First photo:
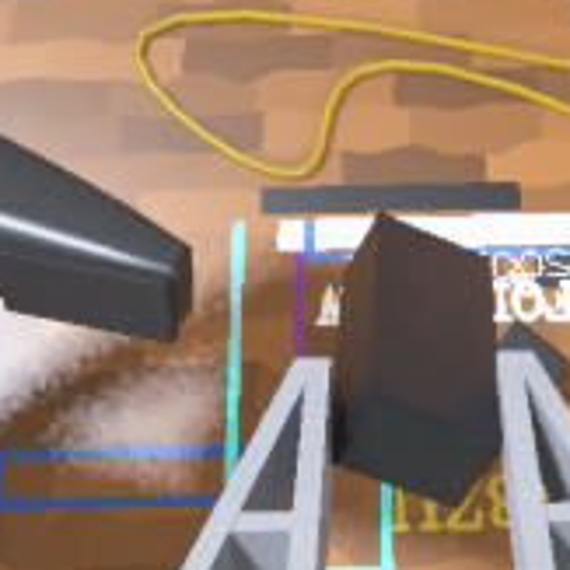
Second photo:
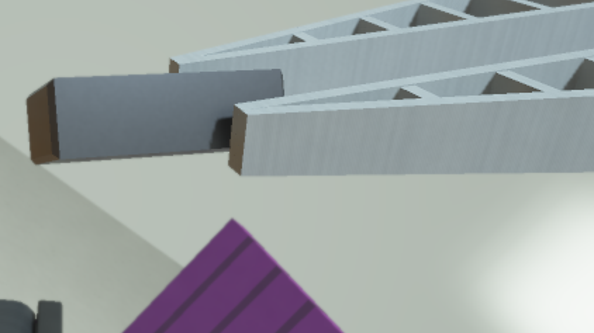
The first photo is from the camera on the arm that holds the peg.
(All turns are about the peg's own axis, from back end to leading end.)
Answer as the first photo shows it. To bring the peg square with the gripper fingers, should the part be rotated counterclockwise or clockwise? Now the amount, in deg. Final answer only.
Counterclockwise, 28°
